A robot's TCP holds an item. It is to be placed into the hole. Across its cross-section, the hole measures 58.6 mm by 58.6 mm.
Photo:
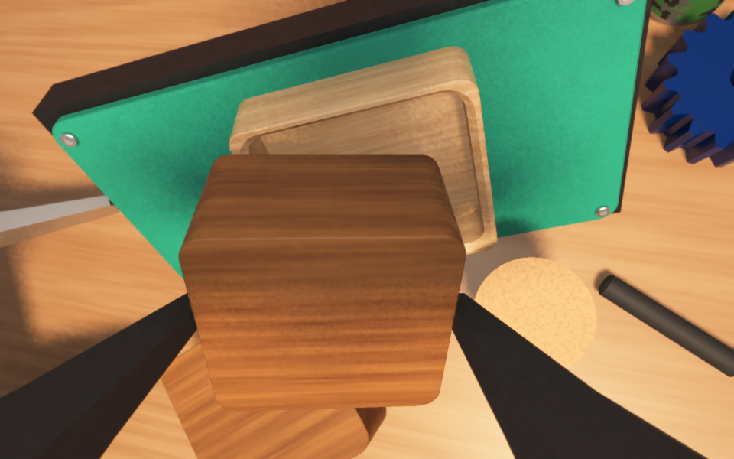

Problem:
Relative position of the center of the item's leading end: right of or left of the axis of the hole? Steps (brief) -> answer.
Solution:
Leading end at [328, 244], hole at [376, 200]
Gap along the axis ≈ 12.4 mm
Pushed straight in, it lands at [330, 212]
Its miss has a component of 46.5 px left
Scale that way ≈ 3.38 px/mm
Offset = 46.5 / 3.38 = 13.8 mm
Answer: left
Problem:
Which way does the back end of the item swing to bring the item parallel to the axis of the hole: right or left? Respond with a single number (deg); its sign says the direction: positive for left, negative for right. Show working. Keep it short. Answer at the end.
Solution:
Leading end at [328, 244]
30 mm back along its center line: [327, 324]
If it were straight, that would be at [323, 337]
The difference has a component of 4.4 px right
At about 4.17 px/mm, that's 4.4 / 4.17 = 1.1 mm
Its back end leans asin(1.1 / 30) = 2° that way, so its leading end points left
Answer: +2
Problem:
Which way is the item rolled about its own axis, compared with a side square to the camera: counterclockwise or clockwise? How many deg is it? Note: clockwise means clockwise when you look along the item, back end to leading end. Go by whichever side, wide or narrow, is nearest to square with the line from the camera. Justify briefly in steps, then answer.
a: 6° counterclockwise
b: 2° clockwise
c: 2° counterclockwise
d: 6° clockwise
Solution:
Across its leading end, its midline runs from [224, 245] to [429, 243]
Square to the camera, that would run from [224, 243] to [429, 245]
So it's rolled about 2° counterclockwise
Answer: c
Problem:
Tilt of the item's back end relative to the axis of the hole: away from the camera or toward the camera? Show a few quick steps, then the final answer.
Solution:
Leading end at [328, 244]
30 mm back along its center line: [327, 324]
If it were straight, that would be at [323, 337]
The difference has a component of 11.9 px toward the camera
At about 2.18 px/mm, that's 11.9 / 2.18 = 5.5 mm
Its back end leans asin(5.5 / 30) = 11° that way, so its leading end points away from the camera
Answer: toward
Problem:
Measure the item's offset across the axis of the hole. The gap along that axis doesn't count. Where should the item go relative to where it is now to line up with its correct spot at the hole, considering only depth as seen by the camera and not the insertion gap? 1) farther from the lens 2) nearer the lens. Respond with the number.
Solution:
2
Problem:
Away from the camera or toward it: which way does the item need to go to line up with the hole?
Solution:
toward
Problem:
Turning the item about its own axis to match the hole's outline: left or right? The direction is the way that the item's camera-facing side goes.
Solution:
left
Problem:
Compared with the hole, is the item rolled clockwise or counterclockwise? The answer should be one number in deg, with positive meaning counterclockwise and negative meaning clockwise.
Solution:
-17
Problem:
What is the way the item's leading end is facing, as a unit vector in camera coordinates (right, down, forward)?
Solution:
[-0.05, -0.61, 0.79]
